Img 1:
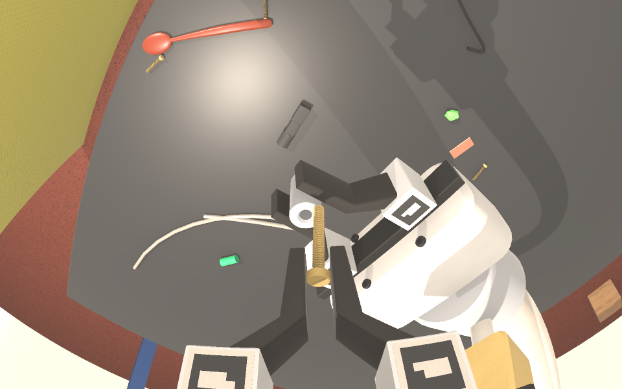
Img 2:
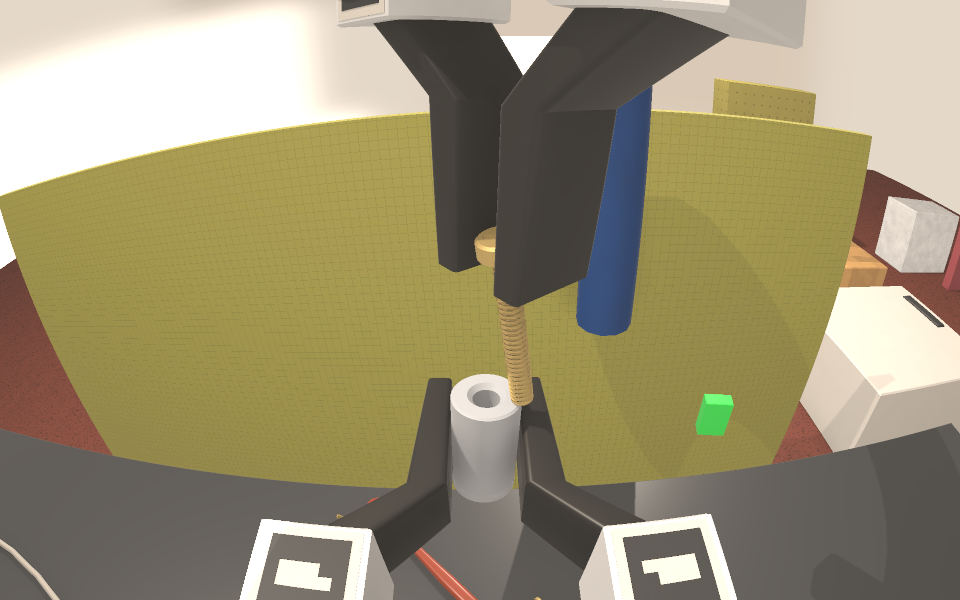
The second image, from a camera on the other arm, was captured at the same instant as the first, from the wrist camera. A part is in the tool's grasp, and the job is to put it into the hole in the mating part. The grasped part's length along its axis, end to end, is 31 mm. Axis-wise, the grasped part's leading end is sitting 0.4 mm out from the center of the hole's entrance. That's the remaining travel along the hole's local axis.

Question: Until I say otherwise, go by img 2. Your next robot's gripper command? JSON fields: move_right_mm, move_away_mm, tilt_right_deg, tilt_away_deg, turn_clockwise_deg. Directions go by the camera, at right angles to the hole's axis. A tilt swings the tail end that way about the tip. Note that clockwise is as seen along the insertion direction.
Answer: {"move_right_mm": -6.1, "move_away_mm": 0.8, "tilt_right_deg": 9, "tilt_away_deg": 4, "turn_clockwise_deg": 0}
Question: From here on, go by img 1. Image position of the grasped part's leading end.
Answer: [318, 208]
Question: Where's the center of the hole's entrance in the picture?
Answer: [305, 216]
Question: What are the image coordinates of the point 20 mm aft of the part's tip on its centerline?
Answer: [318, 253]
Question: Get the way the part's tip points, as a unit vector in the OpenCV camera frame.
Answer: [0.02, -0.69, 0.72]
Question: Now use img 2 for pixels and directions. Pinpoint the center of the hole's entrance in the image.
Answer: [486, 394]
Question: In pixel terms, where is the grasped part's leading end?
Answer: [522, 398]
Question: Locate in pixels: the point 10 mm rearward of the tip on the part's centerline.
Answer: [516, 353]
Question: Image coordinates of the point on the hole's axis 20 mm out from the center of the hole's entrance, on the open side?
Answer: [489, 293]
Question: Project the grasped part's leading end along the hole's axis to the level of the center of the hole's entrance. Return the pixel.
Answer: [522, 400]
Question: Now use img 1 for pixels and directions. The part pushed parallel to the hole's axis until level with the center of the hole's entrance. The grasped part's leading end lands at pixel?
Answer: [318, 207]
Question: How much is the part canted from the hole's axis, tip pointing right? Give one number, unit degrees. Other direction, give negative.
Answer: 3
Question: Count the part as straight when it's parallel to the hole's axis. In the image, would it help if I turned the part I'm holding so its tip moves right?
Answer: No
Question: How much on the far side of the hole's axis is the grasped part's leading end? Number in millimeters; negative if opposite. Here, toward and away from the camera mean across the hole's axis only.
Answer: -4
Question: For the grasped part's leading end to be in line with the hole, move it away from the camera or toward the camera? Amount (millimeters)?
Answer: away, 4 mm
